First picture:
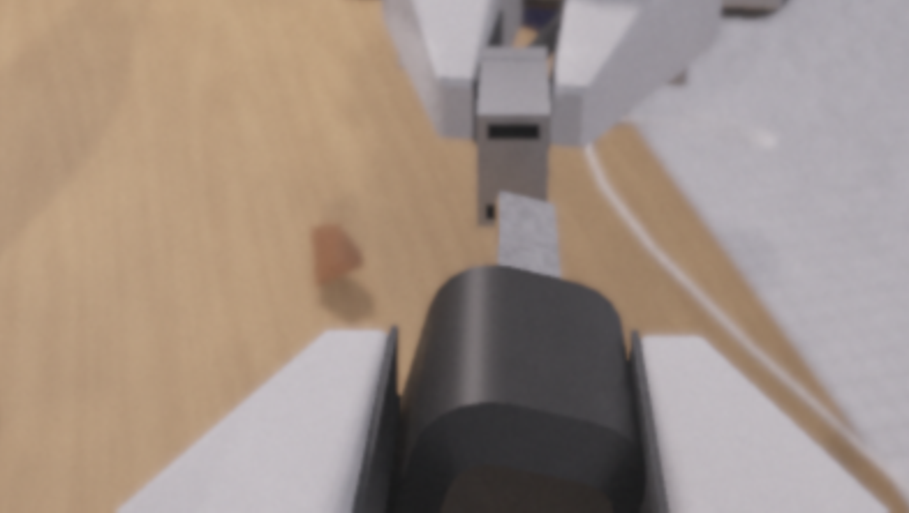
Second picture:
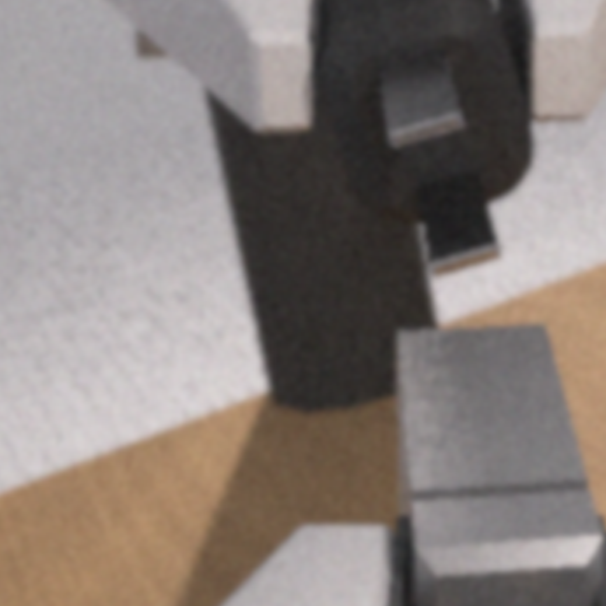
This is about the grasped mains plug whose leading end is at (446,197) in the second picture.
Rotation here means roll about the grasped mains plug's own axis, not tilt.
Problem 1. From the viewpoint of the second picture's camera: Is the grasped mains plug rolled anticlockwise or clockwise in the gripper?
anticlockwise

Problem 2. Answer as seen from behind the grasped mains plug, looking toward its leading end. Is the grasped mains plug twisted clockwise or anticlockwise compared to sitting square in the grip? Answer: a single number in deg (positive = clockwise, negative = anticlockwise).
15.1

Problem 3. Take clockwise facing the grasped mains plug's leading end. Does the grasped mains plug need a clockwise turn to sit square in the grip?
yes
